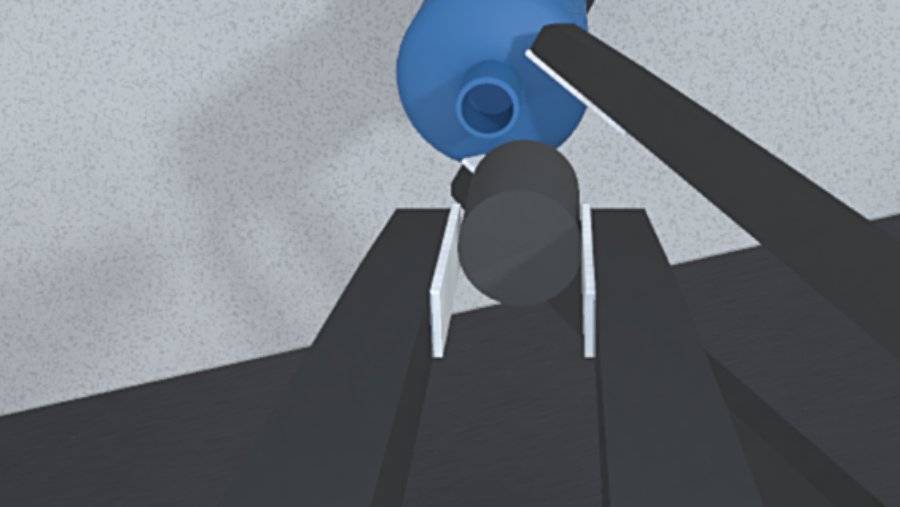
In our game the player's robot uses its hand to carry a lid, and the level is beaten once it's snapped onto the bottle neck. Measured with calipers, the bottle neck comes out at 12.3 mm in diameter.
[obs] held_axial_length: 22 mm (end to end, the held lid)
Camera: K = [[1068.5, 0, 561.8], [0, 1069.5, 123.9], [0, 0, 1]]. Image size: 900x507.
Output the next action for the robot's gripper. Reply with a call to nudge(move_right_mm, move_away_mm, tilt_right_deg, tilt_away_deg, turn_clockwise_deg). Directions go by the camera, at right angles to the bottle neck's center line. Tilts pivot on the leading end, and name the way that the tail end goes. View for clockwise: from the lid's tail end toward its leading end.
nudge(-8.3, 2.0, 0, 1, 0)
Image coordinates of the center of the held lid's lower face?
(524, 190)
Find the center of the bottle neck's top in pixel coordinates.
(487, 108)
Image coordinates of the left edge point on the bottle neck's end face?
(455, 103)
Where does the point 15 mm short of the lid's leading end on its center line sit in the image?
(521, 229)
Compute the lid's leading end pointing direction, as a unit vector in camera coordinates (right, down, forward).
[0.00, -0.29, 0.96]
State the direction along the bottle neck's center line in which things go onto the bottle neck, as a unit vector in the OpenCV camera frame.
[0.00, -0.31, 0.95]
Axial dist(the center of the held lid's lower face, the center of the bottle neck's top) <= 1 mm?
no
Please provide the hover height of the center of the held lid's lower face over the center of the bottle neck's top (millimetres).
43.4
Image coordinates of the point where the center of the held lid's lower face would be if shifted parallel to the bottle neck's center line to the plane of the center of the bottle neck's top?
(532, 105)
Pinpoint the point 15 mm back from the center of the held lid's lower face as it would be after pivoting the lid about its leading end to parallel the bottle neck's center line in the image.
(521, 231)
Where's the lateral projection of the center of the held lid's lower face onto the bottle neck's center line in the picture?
(468, 194)
